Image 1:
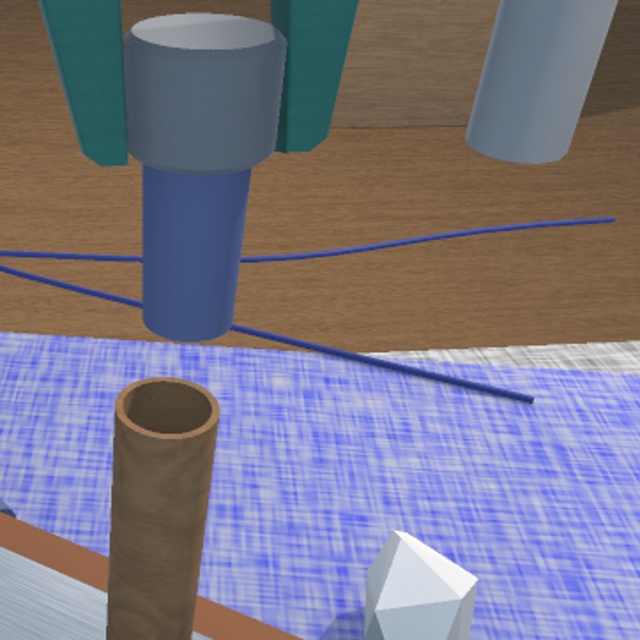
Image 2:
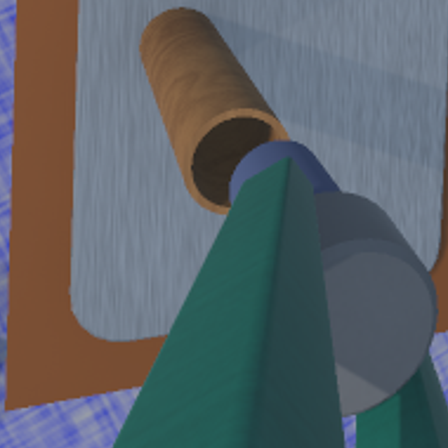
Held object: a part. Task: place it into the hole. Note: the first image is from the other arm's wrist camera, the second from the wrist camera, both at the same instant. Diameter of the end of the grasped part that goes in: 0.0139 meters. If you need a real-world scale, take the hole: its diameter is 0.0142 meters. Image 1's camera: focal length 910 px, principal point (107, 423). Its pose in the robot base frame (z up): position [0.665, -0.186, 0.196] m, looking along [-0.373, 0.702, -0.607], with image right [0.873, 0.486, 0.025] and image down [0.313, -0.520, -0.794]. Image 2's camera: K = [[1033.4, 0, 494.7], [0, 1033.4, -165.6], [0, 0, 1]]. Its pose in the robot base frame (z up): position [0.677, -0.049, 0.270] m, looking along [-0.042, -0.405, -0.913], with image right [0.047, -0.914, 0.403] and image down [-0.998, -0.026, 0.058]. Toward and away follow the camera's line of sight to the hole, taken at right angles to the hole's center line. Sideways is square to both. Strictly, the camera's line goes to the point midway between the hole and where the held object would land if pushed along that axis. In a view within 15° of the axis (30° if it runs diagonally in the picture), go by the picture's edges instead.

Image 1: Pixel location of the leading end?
(187, 318)
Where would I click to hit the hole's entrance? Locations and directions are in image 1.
(167, 406)
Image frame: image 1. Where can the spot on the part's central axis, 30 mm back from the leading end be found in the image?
(200, 108)
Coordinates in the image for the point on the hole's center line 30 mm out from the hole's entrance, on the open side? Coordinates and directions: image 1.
(181, 232)
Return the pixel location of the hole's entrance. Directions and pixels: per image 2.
(238, 161)
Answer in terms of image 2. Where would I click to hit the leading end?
(276, 185)
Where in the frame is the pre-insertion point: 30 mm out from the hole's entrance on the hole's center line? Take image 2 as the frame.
(280, 243)
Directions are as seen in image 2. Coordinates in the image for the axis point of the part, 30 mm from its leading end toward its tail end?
(331, 290)
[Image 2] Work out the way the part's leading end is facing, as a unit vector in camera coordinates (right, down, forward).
[-0.40, -0.09, 0.91]
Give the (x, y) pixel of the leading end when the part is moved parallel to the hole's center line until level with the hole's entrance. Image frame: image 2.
(252, 142)
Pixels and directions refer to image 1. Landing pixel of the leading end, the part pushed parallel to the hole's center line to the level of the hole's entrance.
(178, 418)
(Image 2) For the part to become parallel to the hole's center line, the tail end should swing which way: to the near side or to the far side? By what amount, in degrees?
Near side, 1 deg
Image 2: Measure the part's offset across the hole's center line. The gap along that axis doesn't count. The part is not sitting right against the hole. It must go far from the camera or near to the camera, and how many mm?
Far from the camera, by 1.6 mm.
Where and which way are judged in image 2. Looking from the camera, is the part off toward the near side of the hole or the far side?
Near side
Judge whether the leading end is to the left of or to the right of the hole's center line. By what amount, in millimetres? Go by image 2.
Right, 3.1 mm
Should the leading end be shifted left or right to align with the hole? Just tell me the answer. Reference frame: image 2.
Left
